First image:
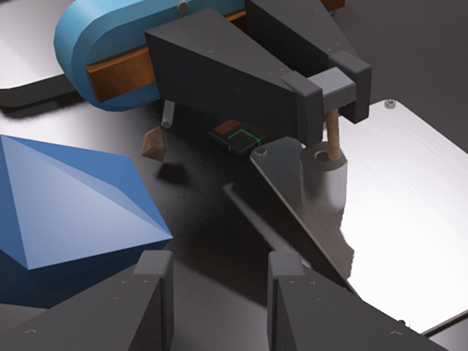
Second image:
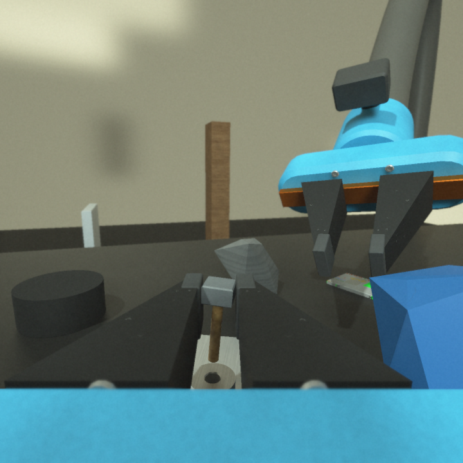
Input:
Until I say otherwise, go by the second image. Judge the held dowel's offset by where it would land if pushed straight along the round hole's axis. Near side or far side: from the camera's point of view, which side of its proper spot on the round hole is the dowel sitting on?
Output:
Far side
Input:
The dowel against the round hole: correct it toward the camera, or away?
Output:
toward the camera
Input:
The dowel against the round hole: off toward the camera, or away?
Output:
away
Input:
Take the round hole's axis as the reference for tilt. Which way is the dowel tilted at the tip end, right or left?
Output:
Left
